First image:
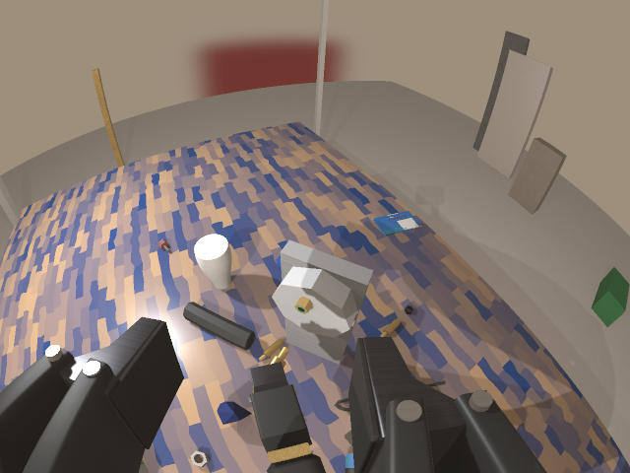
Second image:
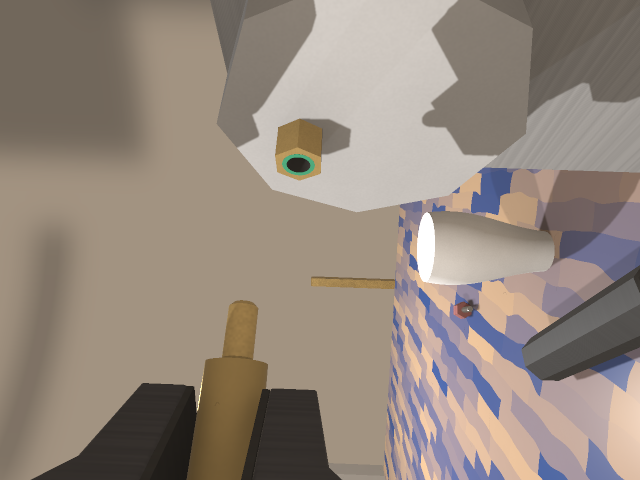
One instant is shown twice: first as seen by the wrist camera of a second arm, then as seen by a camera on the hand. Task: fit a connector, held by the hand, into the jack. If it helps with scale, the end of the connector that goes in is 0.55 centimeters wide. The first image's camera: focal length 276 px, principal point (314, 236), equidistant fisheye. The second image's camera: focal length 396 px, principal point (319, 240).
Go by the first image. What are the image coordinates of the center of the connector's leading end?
(286, 348)

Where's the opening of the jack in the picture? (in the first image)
(301, 309)

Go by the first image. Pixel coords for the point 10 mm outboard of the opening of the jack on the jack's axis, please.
(296, 318)

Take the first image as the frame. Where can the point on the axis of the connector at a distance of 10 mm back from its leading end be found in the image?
(280, 358)

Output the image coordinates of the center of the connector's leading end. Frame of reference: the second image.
(244, 303)

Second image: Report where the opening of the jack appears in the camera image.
(298, 165)

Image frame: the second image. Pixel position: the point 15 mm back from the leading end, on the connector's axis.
(234, 387)

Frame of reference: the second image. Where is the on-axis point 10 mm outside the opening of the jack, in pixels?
(295, 197)

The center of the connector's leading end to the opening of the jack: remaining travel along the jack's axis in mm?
39 mm

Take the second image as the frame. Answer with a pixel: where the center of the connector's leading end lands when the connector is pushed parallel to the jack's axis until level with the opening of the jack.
(265, 144)

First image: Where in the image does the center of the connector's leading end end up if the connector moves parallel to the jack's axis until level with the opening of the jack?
(309, 308)

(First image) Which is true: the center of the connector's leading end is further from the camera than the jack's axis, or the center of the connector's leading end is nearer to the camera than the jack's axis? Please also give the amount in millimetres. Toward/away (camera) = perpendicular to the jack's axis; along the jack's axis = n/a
9 mm nearer

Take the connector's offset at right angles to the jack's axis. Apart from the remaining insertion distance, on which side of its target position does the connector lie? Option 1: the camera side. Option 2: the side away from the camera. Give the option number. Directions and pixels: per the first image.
1

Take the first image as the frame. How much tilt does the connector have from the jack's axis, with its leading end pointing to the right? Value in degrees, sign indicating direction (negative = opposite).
2

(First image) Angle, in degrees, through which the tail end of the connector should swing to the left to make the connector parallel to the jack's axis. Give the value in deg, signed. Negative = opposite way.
-2
